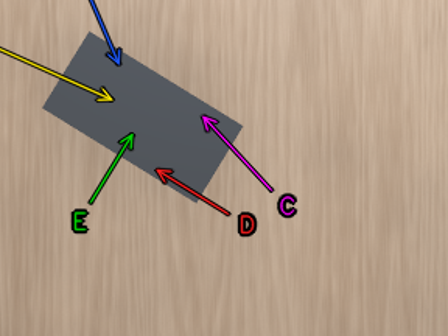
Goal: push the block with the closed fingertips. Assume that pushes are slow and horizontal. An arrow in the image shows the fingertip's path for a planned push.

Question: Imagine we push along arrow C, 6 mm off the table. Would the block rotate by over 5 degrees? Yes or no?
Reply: Yes
